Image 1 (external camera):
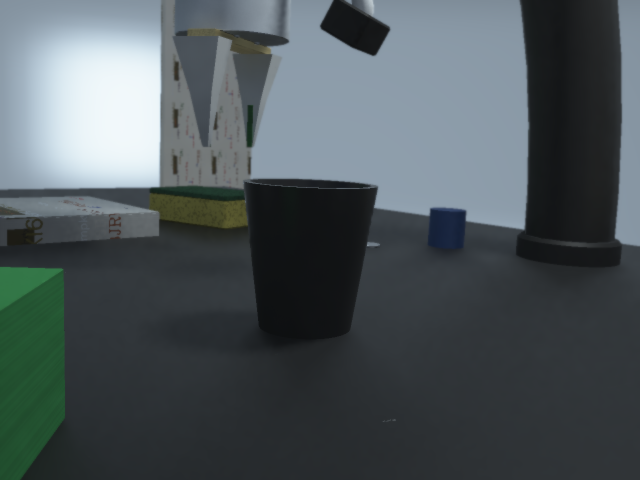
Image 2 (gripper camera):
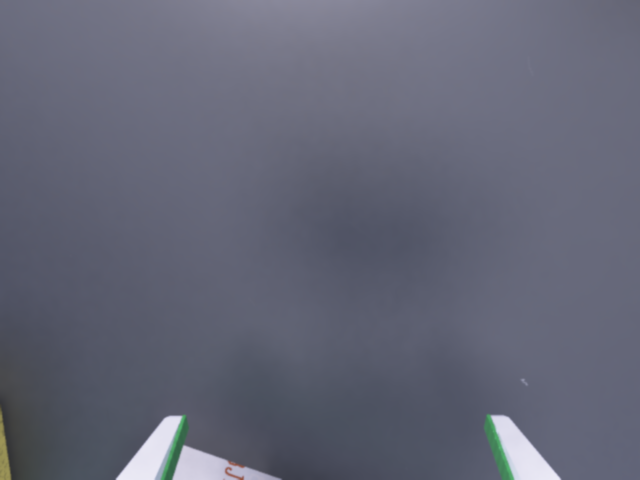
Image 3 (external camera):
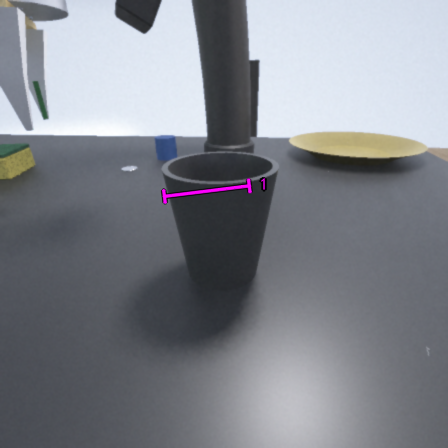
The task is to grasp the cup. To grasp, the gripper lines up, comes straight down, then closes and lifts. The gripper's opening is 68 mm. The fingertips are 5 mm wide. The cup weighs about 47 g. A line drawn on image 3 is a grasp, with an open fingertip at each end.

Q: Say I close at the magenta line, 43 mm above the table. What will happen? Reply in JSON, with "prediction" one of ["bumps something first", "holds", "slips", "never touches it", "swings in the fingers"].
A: {"prediction": "never touches it"}

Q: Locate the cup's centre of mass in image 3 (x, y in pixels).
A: (221, 224)
